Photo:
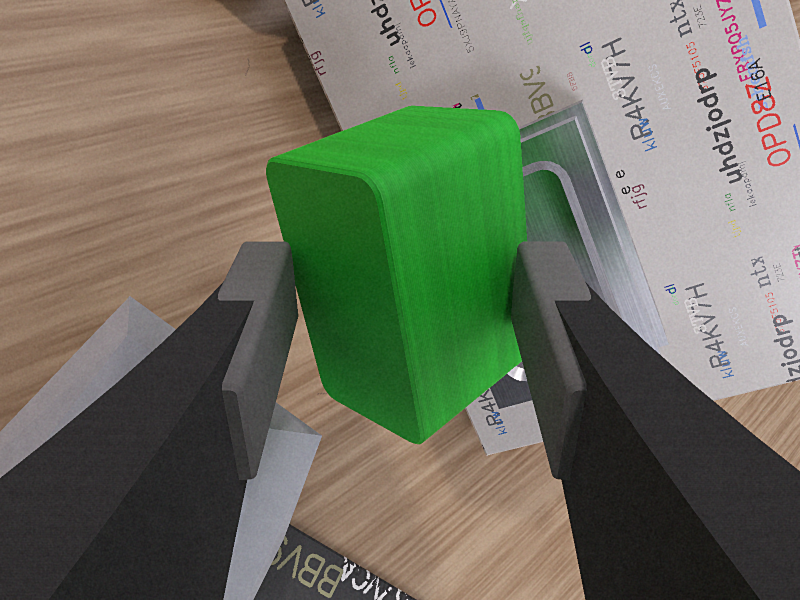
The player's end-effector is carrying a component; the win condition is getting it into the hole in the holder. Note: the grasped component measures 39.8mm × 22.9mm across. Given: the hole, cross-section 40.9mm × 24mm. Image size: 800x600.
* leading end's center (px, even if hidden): (469, 234)
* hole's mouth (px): (533, 277)
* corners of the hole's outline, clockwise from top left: (444, 209), (553, 165), (621, 346), (515, 376)
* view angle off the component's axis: 47 degrees
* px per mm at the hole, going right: 4.8
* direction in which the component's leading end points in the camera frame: [0.70, -0.44, 0.56]
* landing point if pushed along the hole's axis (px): (496, 197)
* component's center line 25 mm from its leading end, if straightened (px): (435, 281)
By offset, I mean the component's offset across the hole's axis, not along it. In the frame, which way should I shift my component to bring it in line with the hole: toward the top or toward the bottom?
bottom
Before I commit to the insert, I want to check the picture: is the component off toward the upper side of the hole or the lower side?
It's off toward the upper side in the picture.
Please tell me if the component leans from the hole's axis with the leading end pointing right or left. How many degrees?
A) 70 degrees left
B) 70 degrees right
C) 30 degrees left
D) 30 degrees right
D
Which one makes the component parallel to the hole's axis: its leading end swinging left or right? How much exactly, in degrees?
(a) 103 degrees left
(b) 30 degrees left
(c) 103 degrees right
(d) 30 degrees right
b
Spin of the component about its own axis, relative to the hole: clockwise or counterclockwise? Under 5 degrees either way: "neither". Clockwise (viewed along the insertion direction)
clockwise
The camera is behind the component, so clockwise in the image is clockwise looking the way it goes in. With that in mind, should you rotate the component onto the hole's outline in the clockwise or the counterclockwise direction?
Rotate it in the counterclockwise direction.
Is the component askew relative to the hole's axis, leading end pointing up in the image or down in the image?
up
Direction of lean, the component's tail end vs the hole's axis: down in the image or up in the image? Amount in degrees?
down, 13 degrees
